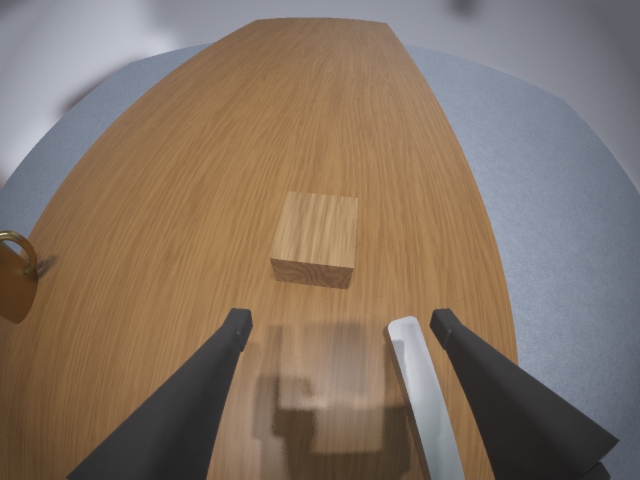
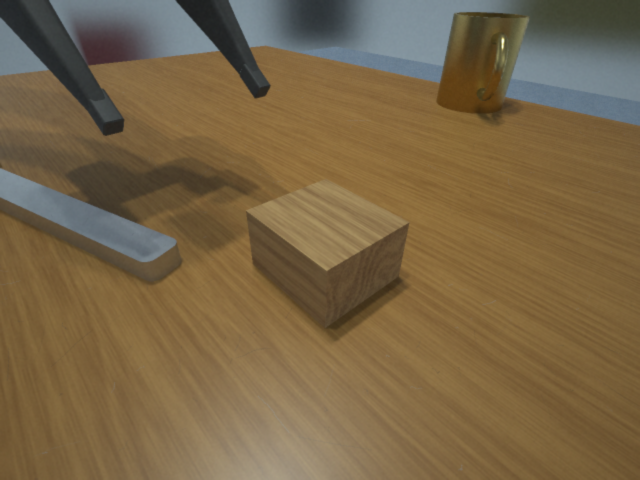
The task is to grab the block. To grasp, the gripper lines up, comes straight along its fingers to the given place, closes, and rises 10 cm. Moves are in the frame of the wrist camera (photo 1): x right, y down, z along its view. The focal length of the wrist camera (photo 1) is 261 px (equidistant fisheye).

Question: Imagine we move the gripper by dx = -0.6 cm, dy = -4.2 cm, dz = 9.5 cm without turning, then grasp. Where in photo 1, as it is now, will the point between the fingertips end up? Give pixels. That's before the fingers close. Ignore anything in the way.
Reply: (324, 225)

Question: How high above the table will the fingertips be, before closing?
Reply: 1.2 cm

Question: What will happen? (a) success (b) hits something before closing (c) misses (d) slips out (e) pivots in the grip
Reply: a
